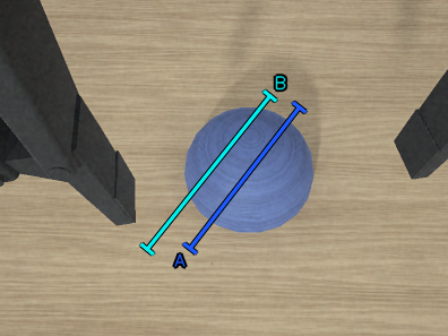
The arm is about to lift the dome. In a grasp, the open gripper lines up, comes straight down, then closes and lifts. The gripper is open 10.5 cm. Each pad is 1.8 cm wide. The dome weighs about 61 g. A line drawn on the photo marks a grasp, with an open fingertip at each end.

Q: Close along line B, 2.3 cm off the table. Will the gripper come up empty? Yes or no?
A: Yes
